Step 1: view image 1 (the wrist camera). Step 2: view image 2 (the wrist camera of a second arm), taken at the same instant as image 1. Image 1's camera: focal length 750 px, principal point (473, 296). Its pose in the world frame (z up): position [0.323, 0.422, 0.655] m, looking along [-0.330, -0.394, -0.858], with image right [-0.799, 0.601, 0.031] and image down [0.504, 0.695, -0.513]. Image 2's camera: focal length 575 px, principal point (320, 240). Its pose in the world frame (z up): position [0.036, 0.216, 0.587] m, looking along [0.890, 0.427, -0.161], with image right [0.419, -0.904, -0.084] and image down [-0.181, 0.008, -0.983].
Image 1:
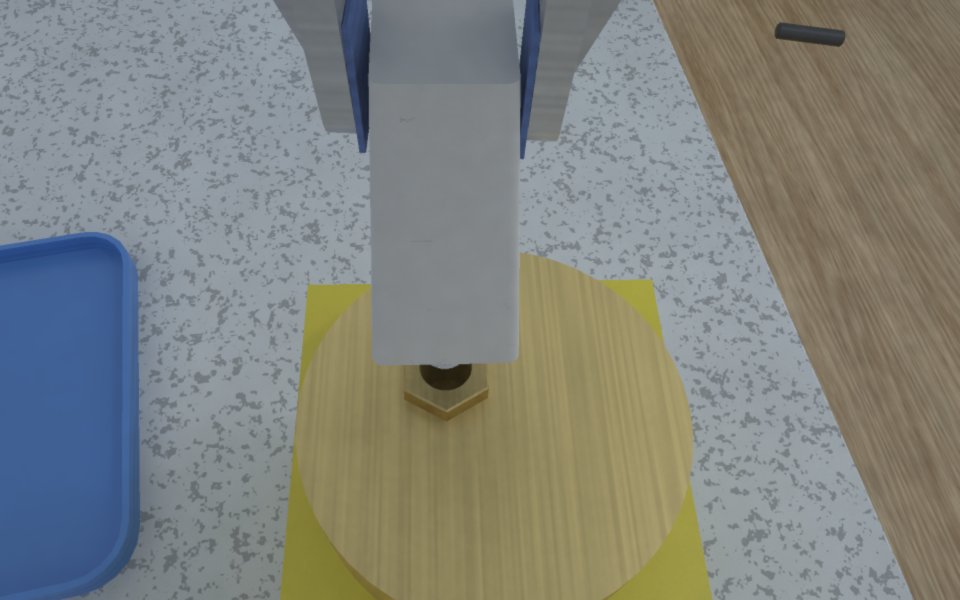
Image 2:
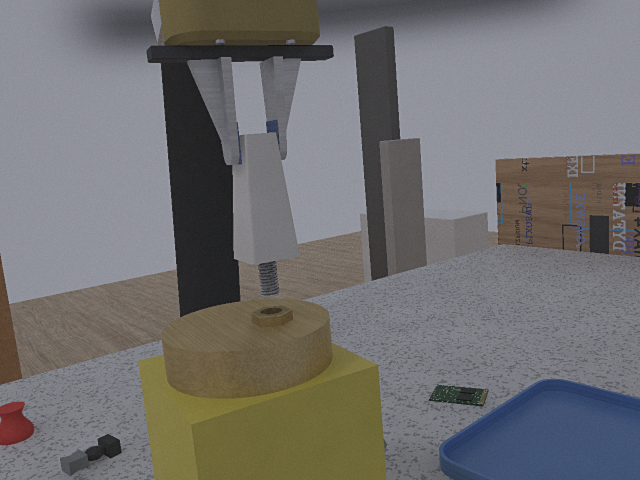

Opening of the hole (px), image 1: (445, 366)
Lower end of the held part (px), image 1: (444, 348)
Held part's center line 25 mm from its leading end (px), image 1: (444, 285)
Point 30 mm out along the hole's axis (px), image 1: (445, 295)
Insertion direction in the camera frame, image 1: [-0.03, 0.51, 0.86]
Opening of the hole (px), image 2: (271, 310)
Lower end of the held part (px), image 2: (270, 294)
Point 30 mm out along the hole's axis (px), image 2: (265, 253)
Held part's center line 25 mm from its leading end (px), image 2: (265, 246)
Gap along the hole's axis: 8.7 mm
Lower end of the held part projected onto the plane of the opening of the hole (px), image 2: (271, 310)
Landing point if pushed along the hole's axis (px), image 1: (444, 366)

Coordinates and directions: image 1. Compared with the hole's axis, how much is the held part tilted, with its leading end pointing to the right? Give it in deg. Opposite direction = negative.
0

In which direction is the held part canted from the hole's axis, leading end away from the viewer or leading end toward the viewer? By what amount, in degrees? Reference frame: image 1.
0 degrees

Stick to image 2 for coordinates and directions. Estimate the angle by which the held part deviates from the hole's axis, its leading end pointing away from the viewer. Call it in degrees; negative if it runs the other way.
0

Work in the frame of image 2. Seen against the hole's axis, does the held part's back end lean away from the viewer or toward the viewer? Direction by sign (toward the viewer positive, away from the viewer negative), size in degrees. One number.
0
